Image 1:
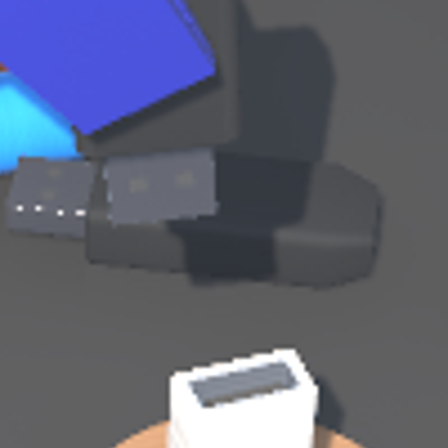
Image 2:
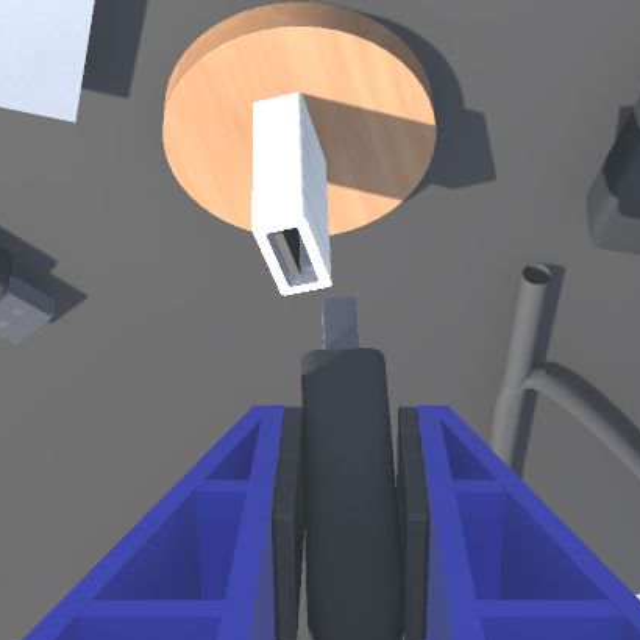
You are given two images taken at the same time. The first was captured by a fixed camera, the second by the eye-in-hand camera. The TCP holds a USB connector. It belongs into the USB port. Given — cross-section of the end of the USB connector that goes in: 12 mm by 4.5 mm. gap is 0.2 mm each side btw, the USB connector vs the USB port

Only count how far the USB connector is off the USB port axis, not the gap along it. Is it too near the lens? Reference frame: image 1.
No
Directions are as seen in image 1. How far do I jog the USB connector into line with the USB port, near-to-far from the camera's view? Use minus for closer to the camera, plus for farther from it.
-4.6 mm
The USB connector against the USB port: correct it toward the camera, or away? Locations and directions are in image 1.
toward the camera
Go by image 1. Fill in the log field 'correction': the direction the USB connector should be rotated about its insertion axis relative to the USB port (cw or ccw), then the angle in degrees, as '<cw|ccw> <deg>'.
ccw 14
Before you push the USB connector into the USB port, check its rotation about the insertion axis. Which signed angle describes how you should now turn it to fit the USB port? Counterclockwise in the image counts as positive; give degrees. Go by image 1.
+14°
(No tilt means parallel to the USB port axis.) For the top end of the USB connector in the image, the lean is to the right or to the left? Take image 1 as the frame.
left
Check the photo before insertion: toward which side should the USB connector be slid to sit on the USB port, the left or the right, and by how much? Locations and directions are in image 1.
The right, 10.7 mm
